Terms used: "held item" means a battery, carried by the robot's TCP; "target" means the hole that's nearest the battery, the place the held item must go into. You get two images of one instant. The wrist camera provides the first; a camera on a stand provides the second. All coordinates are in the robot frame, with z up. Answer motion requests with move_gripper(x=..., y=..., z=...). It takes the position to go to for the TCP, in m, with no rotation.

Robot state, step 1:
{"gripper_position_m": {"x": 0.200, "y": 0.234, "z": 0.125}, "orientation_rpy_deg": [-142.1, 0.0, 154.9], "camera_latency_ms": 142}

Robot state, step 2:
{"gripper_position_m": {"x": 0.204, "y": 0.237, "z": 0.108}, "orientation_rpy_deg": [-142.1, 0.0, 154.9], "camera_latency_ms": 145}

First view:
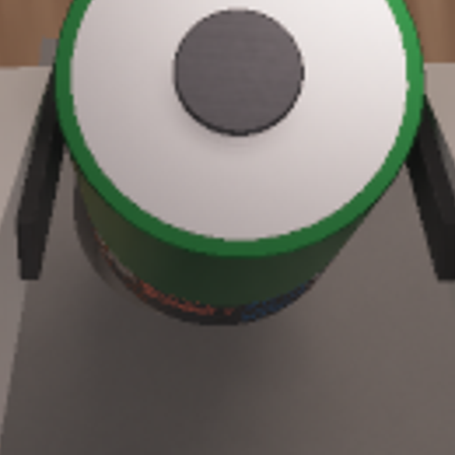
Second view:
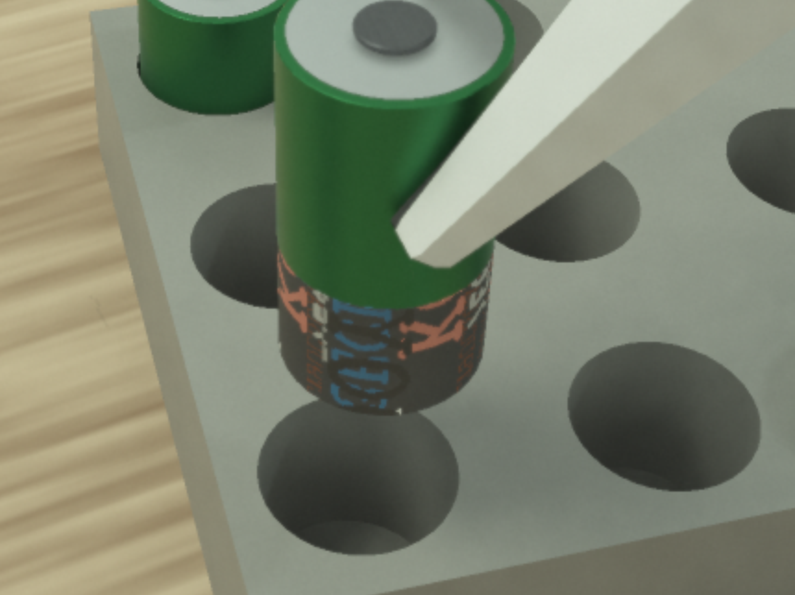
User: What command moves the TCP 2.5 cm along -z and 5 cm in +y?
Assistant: move_gripper(x=0.204, y=0.287, z=0.083)

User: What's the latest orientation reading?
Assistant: [-142.1, 0.0, 154.9]
